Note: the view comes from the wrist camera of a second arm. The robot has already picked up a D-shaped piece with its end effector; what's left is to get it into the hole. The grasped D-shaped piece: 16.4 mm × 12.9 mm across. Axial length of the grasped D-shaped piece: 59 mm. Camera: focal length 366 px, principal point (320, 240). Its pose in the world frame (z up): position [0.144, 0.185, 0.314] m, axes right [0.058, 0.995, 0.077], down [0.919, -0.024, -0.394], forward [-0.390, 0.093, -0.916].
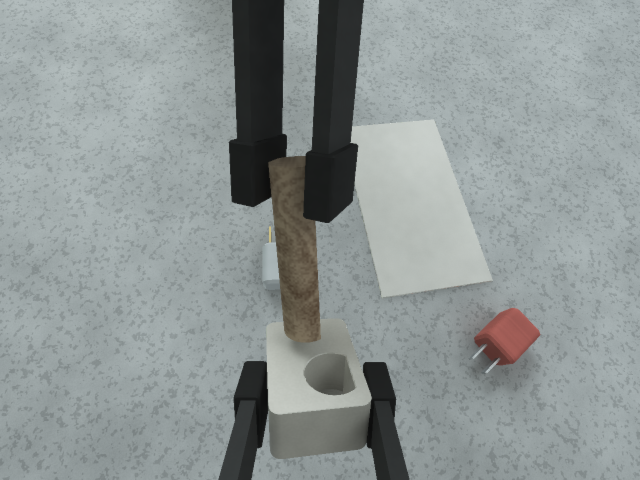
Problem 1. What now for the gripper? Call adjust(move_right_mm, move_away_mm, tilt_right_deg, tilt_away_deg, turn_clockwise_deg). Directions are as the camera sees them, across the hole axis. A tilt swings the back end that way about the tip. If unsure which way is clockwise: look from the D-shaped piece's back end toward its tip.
adjust(9.3, -13.8, 4, 0, -7)

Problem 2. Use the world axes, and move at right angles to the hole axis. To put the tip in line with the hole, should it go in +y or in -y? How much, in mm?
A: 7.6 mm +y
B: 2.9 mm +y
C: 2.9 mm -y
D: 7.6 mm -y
A

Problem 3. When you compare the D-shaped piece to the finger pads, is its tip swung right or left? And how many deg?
6° right

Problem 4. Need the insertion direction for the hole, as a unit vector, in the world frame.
[0.69, -0.01, -0.73]

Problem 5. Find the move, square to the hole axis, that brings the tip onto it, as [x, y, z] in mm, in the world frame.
[10.8, 7.6, 10.1]

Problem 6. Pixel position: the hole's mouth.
(332, 372)

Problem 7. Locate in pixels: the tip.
(307, 327)

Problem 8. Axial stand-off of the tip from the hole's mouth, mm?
7.1 mm

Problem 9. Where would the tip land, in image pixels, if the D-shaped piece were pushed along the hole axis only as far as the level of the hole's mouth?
(306, 343)
